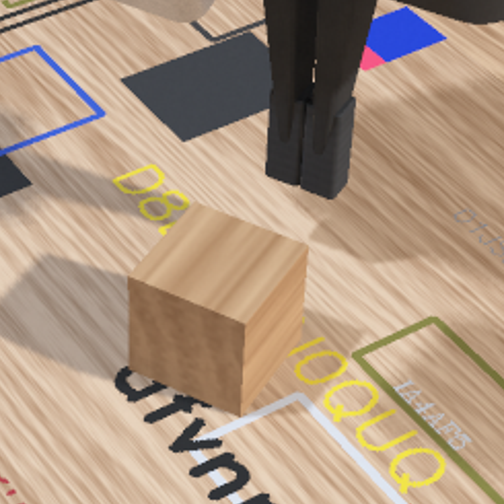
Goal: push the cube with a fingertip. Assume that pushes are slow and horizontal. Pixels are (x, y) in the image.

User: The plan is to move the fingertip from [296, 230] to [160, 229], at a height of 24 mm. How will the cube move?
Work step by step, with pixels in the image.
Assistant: In the image, it goes mostly left.
The center of mass is at [217, 308]. Projected to the push's height, it's at [218, 283].
The push's line passes above the center of mass.
Pushing left, above the center of mass, turns it counterclockwise.
Answer: It slides, and turns counterclockwise by about 25° (seen from above).
